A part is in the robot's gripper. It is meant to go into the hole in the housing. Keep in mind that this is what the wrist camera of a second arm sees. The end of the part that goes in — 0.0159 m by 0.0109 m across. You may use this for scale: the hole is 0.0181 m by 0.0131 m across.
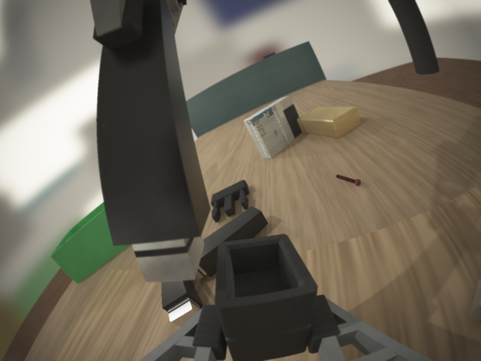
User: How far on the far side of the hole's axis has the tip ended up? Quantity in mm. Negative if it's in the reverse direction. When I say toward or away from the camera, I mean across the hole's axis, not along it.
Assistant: 4.1

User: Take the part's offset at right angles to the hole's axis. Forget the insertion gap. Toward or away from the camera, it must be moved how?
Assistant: Toward the camera

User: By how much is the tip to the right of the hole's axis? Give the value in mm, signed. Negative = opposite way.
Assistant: -18.0

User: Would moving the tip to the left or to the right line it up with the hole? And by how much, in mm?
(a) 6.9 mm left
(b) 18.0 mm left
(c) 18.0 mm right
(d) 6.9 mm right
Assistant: c

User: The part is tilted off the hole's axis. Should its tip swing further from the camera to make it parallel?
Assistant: yes

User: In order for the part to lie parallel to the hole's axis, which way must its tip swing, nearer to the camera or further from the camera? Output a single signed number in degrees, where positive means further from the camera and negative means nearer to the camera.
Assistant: 6.1

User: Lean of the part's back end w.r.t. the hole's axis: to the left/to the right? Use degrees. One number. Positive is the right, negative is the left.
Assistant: -2.2

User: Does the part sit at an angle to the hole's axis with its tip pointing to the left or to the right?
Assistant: right

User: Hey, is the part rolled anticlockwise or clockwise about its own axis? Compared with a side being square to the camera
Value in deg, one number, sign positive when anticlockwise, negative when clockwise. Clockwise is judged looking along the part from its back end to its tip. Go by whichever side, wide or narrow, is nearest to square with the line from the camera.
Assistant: -21.5
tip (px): (178, 263)
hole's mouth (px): (259, 263)
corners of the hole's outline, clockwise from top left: (229, 246), (278, 240), (299, 283), (231, 295)
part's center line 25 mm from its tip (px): (152, 155)
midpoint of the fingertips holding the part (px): (139, 57)
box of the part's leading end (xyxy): [148, 247, 203, 282]
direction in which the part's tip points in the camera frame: [0.17, 0.98, 0.12]
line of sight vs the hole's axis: 53.4°
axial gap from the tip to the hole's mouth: 1.2 mm
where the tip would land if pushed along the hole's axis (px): (179, 267)
